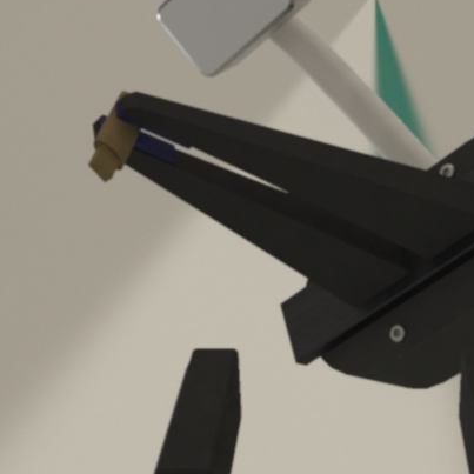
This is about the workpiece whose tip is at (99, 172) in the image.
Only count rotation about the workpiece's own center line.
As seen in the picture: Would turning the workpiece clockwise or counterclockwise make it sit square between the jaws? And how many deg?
Counterclockwise, 9.5 degrees

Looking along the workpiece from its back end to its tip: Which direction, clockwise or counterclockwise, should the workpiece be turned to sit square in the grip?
Clockwise

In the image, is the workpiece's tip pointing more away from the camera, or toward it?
Toward
